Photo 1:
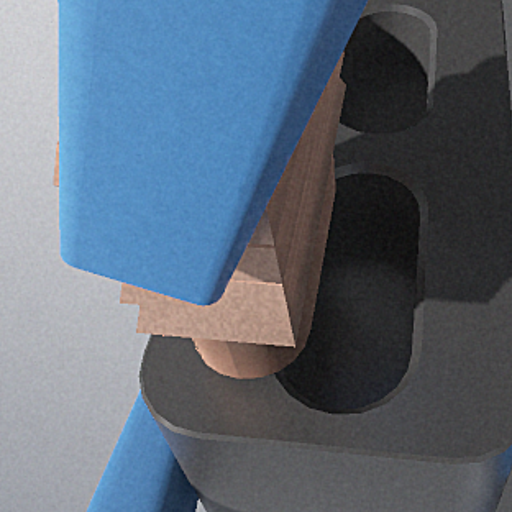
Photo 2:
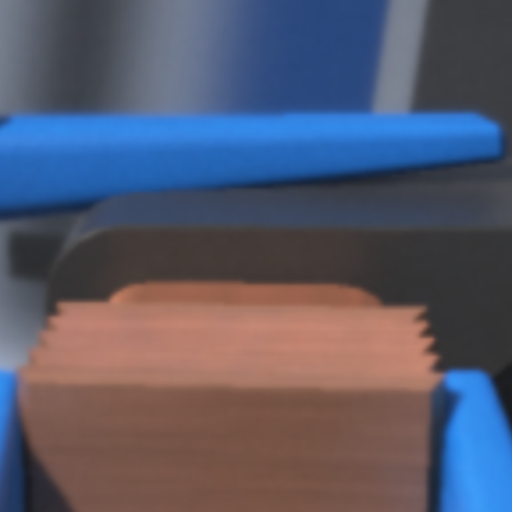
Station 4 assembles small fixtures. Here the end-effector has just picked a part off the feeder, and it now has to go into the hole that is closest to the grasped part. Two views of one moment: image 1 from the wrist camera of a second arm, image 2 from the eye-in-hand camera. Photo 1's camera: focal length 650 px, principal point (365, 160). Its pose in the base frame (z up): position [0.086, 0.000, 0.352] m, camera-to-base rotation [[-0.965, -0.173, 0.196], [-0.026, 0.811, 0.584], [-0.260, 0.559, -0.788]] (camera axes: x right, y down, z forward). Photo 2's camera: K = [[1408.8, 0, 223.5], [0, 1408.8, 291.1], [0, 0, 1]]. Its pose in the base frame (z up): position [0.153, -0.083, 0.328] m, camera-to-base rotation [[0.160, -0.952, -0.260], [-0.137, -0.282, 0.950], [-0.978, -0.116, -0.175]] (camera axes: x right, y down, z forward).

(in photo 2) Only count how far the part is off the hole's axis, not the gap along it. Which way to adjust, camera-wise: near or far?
Far.
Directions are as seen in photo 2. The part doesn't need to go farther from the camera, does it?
Yes, it does.
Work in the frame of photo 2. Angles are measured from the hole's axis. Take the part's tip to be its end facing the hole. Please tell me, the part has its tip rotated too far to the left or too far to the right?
Too far to the right.
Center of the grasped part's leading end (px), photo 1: (273, 257)
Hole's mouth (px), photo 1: (355, 268)
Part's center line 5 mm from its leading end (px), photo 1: (267, 232)
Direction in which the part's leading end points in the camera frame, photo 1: [0.02, 0.69, 0.73]
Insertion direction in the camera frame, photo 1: [0.02, 0.71, 0.70]
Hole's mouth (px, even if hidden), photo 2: (247, 423)
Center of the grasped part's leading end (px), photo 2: (245, 338)
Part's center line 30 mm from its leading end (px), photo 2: (230, 442)
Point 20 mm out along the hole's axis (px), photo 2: (246, 498)
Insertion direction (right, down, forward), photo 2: [0.02, -0.26, 0.97]
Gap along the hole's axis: 1 mm
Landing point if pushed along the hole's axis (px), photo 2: (245, 335)
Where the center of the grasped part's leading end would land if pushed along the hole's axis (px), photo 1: (274, 263)
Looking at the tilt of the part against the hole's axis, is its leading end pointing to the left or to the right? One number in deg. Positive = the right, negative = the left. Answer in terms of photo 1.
+1
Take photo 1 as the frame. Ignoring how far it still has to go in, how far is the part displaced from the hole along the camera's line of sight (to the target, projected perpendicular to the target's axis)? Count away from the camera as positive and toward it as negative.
+2 mm
